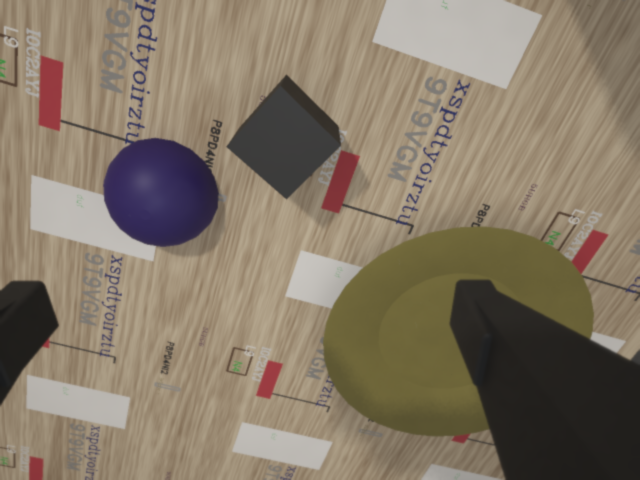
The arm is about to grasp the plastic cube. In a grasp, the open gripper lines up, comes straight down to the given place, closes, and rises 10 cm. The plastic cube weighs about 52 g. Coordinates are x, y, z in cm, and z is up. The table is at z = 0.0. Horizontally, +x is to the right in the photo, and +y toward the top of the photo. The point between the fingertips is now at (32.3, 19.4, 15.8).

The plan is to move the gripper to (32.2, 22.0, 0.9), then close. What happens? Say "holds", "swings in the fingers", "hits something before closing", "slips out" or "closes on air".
slips out

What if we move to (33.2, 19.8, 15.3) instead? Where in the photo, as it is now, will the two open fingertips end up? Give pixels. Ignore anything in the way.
(93, 277) and (483, 276)

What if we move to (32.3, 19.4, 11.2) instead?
(126, 222) and (416, 221)

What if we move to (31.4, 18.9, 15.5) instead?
(27, 314) and (410, 313)

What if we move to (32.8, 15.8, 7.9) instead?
(182, 264) and (404, 263)

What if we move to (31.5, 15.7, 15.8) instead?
(60, 410) and (405, 409)

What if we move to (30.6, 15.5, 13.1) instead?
(76, 351) and (364, 351)
